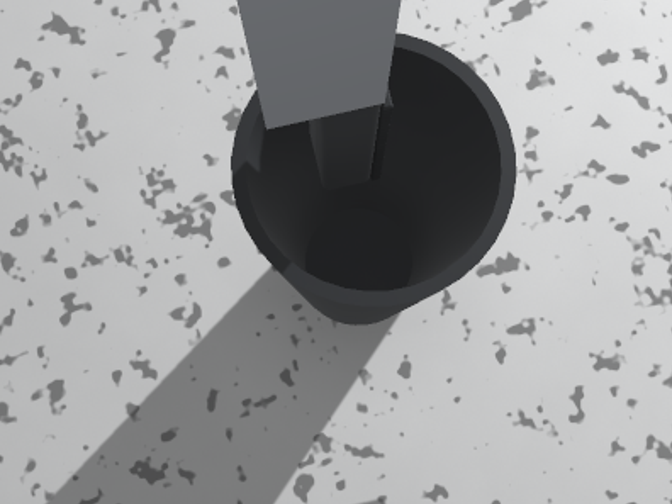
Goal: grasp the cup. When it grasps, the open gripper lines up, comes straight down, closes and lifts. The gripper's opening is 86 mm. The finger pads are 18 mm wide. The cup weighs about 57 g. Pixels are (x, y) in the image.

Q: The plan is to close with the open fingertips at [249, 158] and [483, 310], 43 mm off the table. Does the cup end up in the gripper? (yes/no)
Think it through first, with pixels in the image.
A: Way in: clear.
The fingers overlap it by 57 mm from their tips.
Width at the pads: 60 mm
Once gripped, the pads press on it about 5° from head-on.
Weight: about 57 g
Center of mass: [364, 227], 0 mm horizontally from the middle of where it's gripped
The pads can hold that.
Answer: yes
